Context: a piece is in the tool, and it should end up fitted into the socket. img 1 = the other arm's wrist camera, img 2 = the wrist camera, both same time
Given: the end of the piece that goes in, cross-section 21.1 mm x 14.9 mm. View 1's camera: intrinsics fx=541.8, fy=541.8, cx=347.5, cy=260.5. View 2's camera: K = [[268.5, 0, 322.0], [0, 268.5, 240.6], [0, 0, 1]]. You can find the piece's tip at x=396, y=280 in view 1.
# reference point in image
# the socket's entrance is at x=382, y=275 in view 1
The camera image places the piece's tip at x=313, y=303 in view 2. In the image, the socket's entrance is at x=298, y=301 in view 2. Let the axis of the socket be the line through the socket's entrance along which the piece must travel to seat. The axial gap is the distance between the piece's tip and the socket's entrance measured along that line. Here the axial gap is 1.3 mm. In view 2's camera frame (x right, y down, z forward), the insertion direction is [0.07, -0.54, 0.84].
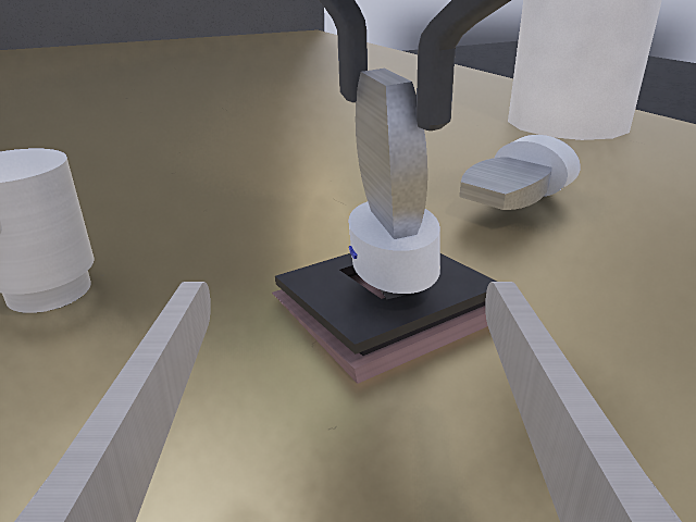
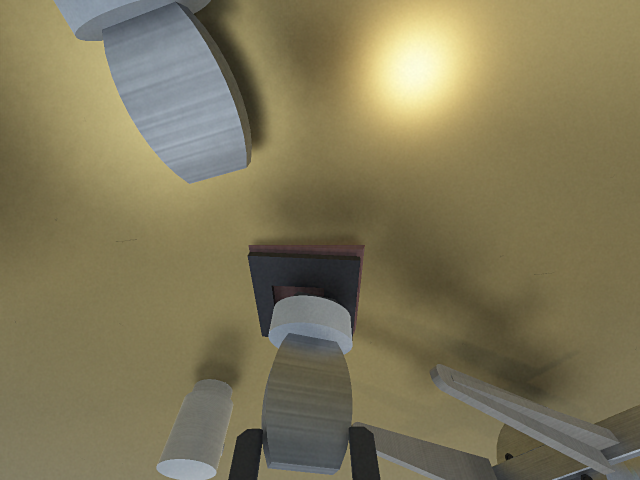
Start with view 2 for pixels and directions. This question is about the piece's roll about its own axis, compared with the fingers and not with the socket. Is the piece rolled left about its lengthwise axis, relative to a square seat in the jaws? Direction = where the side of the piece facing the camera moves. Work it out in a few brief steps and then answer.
Across its tip, its midline runs from x=294, y=300 to x=331, y=307
Square in the fingers, that would run from x=294, y=303 to x=332, y=304
So it's rolled about 16° right
Answer: no
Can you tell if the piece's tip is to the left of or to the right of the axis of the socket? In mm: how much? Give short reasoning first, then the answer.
Tip at x=313, y=303, socket at x=298, y=301
Gap along the axis ≈ 1.3 mm
Pushed straight in, it lands at x=313, y=301
Its miss has a component of 14.9 px right
Scale that way ≈ 2.12 px/mm
Offset = 14.9 / 2.12 = 7.0 mm
Answer: 7.0 mm right
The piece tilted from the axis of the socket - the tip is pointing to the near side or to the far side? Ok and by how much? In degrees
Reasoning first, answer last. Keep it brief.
If it were straight, the piece would be seen about 46° from end-on
It's seen about 51° from end-on
Its back end leans 51 - 46 = 5° to the far side, so its tip points to the near side
Answer: 5 deg to the near side
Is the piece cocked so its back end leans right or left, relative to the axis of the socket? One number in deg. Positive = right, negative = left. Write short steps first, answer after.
Tip at x=313, y=303
50 mm back along its center line: x=305, y=428
If it were straight, that would be at x=298, y=422
The difference has a component of 9.0 px right
At about 3.17 px/mm, that's 9.0 / 3.17 = 2.8 mm
Its back end leans asin(2.8 / 50) = 3° that way, so its tip points left
Answer: 3
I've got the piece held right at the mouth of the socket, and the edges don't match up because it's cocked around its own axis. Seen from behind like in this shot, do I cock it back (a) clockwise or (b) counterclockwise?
b
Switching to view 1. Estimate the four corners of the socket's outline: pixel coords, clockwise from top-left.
x=338, y=269, x=383, y=255, x=429, y=281, x=381, y=298
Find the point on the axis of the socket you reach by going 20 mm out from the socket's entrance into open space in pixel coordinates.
x=381, y=216
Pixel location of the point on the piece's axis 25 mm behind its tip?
x=391, y=205
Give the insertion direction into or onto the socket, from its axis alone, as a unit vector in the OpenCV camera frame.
[0.05, 0.90, 0.43]
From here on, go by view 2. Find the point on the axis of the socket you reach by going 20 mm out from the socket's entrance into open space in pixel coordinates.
x=291, y=336
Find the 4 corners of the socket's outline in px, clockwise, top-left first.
x=271, y=285, x=324, y=288, x=323, y=315, x=275, y=312
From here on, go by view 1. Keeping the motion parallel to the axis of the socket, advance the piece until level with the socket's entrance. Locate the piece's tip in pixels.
x=396, y=283
